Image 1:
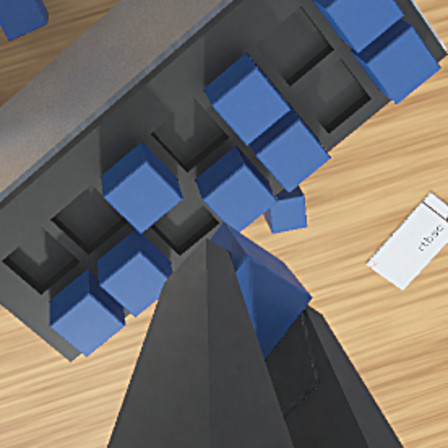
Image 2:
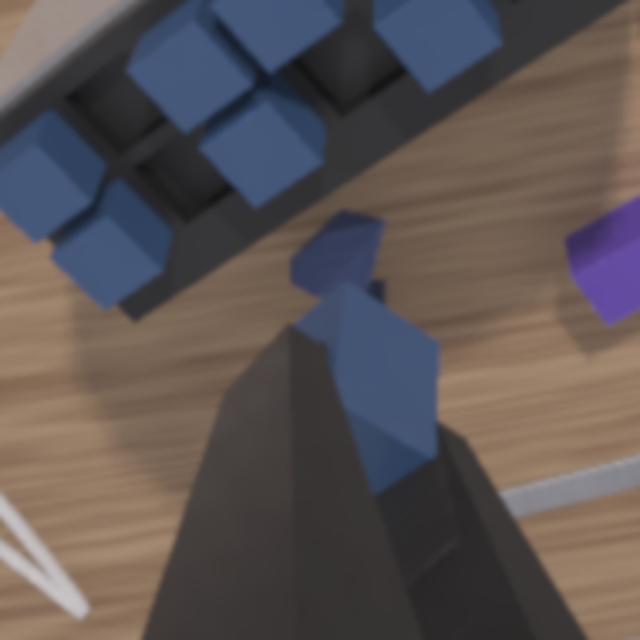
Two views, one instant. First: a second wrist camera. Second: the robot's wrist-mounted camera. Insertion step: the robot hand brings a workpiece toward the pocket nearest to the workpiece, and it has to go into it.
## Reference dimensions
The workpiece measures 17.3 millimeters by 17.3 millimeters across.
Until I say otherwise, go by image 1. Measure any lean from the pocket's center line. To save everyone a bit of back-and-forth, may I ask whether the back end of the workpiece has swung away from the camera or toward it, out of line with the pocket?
Toward

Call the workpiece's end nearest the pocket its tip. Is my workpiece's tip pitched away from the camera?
Yes.

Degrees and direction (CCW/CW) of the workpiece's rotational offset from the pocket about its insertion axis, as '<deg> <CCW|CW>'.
12 CCW

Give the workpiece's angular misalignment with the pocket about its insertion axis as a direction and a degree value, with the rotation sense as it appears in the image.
anticlockwise 12 deg

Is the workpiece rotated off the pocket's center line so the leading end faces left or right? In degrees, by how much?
5 deg left
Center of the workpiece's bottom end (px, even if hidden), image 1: (230, 272)
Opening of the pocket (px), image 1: (190, 135)
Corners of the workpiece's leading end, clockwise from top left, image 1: (223, 223), (280, 262), (237, 320), (179, 283)
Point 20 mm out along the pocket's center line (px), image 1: (199, 158)
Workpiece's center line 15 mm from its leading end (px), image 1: (246, 299)
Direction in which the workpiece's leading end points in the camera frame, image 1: [-0.23, -0.29, 0.93]
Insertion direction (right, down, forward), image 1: [-0.18, -0.42, 0.89]
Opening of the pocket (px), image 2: (348, 63)
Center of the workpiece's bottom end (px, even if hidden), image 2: (353, 341)
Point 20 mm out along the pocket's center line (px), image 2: (346, 109)
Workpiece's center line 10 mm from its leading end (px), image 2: (348, 393)
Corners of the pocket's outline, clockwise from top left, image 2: (286, 56), (357, 6), (411, 71), (341, 118)
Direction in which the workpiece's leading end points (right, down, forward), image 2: [0.08, -0.68, 0.73]
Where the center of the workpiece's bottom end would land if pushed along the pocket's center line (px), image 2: (362, 67)
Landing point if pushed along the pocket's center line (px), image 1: (181, 133)
